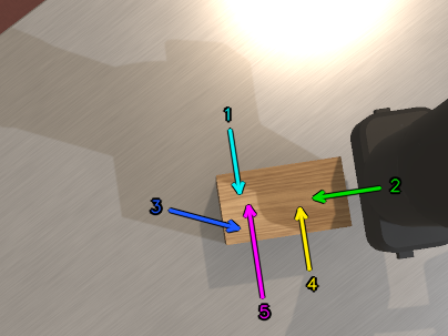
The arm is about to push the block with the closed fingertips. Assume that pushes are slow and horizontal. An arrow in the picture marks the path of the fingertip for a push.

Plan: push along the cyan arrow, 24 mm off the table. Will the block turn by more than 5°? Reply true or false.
true
